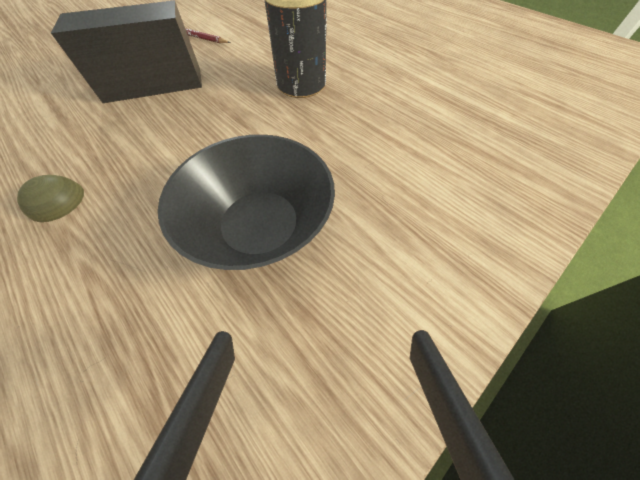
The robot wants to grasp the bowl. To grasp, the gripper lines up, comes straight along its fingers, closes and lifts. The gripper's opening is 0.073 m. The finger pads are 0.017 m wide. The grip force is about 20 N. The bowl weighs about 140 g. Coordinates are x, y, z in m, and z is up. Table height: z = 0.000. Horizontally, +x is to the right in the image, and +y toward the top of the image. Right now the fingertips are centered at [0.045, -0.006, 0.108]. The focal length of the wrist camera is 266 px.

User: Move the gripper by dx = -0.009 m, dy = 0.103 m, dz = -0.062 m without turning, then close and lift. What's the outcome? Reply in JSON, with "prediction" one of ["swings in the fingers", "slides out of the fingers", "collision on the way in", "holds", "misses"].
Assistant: {"prediction": "swings in the fingers"}
